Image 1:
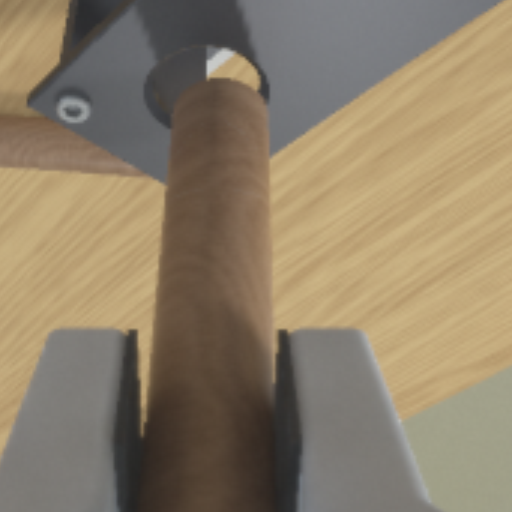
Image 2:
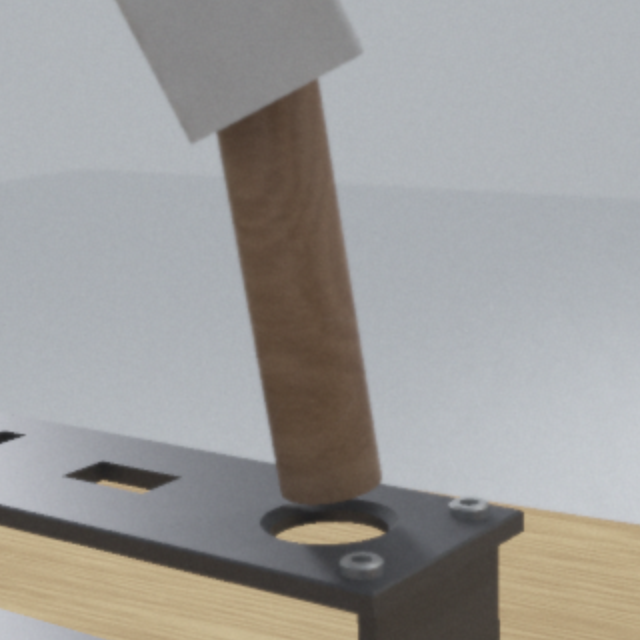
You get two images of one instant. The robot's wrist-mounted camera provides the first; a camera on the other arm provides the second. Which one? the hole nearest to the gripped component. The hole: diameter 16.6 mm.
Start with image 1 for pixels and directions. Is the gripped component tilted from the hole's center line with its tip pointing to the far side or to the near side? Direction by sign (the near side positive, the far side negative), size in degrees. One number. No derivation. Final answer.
-7.4
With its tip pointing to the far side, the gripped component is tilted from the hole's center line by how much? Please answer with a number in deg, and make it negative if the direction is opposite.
7.4
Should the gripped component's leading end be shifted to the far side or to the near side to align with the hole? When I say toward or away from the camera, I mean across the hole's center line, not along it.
Near side
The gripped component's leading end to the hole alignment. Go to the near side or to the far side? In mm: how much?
0.7 mm to the near side
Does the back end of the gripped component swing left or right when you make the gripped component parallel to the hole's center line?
Right
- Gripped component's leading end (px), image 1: (220, 116)
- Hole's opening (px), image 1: (206, 93)
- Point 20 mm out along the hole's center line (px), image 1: (206, 189)
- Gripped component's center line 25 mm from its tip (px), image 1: (216, 228)
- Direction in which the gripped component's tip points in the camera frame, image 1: [0.03, -0.80, 0.60]
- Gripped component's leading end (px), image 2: (331, 484)
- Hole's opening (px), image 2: (329, 520)
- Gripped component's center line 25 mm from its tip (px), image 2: (302, 313)
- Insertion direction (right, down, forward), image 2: [0.04, 0.97, 0.25]
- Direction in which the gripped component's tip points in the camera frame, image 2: [0.17, 0.94, 0.29]
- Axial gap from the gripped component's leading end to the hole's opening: 4.5 mm
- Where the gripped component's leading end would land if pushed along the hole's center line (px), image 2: (332, 515)
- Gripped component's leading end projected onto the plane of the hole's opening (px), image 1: (220, 97)
